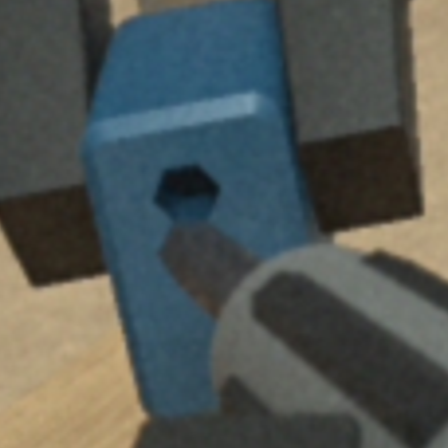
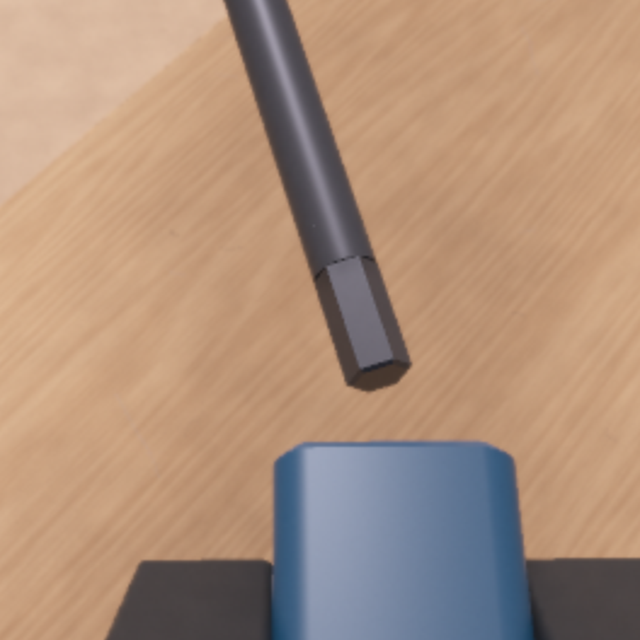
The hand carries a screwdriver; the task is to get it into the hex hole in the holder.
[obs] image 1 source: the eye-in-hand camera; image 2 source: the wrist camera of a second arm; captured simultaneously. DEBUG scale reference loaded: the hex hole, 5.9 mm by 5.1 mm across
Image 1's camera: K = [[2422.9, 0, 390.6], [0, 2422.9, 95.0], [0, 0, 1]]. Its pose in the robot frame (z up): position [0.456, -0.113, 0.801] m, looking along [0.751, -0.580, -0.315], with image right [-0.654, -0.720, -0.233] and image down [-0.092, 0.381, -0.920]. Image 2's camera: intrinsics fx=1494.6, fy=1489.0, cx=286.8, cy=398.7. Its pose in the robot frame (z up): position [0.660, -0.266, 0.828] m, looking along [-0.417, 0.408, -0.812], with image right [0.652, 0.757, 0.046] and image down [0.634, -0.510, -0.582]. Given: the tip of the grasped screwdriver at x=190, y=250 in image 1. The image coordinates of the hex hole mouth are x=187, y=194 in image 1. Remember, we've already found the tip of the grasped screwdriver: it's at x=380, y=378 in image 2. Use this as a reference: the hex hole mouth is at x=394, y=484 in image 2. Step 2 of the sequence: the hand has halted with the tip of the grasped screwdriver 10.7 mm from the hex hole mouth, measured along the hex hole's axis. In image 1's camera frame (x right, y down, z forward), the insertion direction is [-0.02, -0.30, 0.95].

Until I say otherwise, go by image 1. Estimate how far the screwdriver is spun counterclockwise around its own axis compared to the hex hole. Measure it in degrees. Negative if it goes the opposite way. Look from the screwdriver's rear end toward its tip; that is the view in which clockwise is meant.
-10
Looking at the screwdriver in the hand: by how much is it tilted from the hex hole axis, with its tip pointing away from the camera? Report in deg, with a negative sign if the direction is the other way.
15
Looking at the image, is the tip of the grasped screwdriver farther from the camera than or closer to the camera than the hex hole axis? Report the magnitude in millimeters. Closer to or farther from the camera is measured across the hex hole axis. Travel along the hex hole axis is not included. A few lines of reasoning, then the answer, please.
Image 1: tip at x=190, y=250, hex hole at x=187, y=194
Image 2: tip at x=380, y=378, hex hole at x=394, y=484
Let g be the gap along the axis, d the offset away from image 1's camera, and s the offset to the right in image 1
s ≈ 1.0 mm
In image 1 it looks 4.5 mm out along the axis: 0.35 g + 0.94 d - 0.01 s = 4.5
In image 2 it looks 8.6 mm out along the axis: 0.85 g - 0.5 d - 0.14 s = 8.6
Solving: g = 10.8 mm, d = 0.8 mm
Answer: Farther, 0.8 mm
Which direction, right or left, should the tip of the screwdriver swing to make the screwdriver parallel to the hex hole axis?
Right
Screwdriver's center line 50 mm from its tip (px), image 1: x=326, y=360
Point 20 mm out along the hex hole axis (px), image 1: x=172, y=282
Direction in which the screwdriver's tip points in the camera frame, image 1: [-0.25, -0.07, 0.97]
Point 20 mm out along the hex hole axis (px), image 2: x=384, y=280
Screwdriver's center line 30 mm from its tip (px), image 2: x=282, y=83
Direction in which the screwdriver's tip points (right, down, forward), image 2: [0.26, 0.88, -0.39]
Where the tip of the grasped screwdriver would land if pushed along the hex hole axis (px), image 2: x=385, y=492
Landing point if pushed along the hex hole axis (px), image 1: x=196, y=204
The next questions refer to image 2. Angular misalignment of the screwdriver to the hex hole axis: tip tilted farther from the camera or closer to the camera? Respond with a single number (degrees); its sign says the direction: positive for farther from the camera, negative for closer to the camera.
12
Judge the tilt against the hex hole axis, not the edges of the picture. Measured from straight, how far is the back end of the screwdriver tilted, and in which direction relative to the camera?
12°, toward the camera
